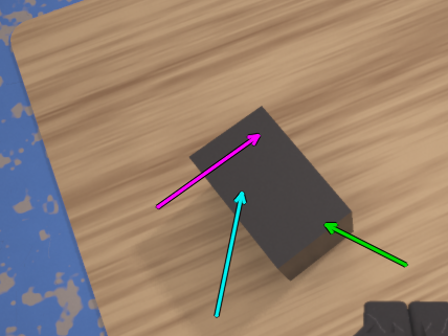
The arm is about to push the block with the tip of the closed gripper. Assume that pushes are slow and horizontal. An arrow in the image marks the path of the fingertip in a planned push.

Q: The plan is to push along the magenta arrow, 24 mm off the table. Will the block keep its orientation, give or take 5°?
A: No.

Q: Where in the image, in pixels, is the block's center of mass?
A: (276, 196)

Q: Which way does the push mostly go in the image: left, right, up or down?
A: right

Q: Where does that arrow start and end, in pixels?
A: From (158, 206) to (258, 135)
